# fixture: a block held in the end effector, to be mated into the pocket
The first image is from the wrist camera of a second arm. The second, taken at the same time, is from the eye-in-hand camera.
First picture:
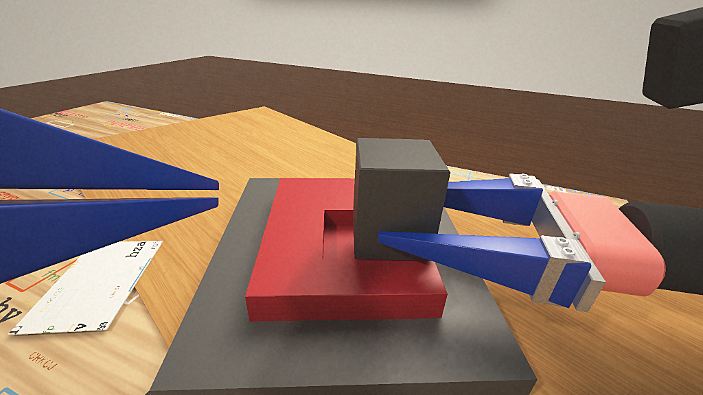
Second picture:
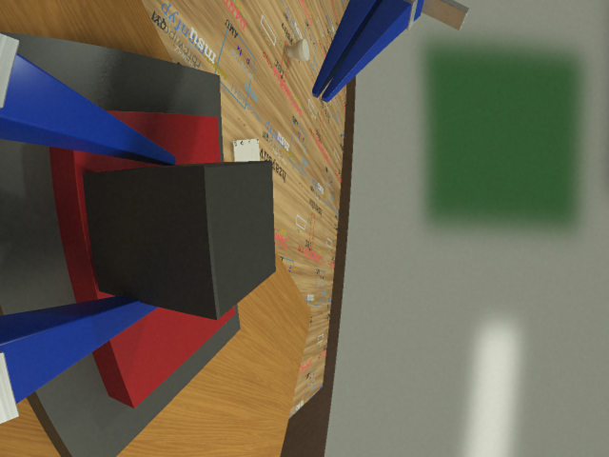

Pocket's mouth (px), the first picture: (363, 231)
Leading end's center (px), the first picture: (388, 237)
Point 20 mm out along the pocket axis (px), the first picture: (365, 206)
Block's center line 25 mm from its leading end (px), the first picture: (392, 205)
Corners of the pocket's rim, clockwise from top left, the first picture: (324, 209), (396, 209), (411, 258), (322, 258)
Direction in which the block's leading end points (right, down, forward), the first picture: [-0.04, 0.87, 0.50]
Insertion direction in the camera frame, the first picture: [-0.03, 0.86, 0.51]
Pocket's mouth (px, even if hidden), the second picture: (154, 229)
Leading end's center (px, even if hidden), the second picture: (129, 222)
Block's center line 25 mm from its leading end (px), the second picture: (170, 225)
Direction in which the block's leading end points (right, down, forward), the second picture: [-0.95, -0.05, 0.31]
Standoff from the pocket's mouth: 1 mm
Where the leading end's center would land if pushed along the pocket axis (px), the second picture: (128, 222)
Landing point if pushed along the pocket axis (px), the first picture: (388, 238)
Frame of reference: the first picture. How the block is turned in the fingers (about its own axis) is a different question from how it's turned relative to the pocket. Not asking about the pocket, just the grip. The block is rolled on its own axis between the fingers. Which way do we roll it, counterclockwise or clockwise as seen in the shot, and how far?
Clockwise, 12°
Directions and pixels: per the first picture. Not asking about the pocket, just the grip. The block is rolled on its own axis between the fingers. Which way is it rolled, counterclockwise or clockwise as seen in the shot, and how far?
Counterclockwise, 12°
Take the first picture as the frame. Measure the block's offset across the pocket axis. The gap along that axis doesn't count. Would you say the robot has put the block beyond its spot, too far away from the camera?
No
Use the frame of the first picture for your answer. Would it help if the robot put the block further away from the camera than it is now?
Yes
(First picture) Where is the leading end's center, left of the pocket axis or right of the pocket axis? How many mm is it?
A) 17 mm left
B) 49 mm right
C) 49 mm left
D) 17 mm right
D
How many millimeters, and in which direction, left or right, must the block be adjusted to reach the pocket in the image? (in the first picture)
17 mm, left
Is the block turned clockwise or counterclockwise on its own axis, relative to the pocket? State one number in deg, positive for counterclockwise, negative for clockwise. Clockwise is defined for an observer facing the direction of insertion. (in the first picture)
-2
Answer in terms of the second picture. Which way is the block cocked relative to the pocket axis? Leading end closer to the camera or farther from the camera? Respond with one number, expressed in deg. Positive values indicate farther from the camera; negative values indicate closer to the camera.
0
